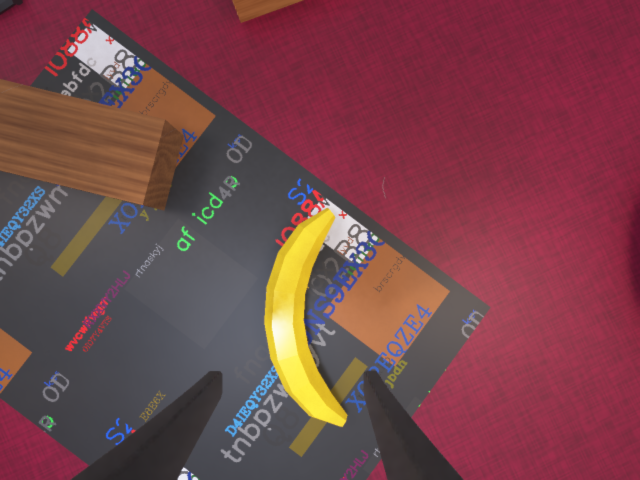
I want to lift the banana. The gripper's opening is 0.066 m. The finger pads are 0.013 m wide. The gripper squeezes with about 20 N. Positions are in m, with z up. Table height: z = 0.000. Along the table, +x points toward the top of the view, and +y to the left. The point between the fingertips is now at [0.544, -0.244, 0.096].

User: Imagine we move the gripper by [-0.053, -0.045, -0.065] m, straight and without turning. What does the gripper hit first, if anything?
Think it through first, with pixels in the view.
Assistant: Path of the gripper's tip: [293, 383] to [367, 424]
Height above the table: 0.096 m to 0.031 m
Nothing is in the way.
Answer: Nothing

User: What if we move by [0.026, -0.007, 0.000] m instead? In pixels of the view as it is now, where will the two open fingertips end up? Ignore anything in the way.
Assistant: [238, 328] and [378, 328]

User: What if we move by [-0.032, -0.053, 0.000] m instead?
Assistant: [335, 452] and [476, 451]

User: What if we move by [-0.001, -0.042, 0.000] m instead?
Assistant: [312, 384] and [452, 383]

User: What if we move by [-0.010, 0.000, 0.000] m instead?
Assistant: [222, 406] and [363, 405]

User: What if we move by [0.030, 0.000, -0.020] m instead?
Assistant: [233, 311] and [357, 311]

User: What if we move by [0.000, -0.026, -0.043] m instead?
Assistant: [286, 353] and [395, 353]

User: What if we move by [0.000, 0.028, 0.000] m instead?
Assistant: [161, 384] and [303, 383]
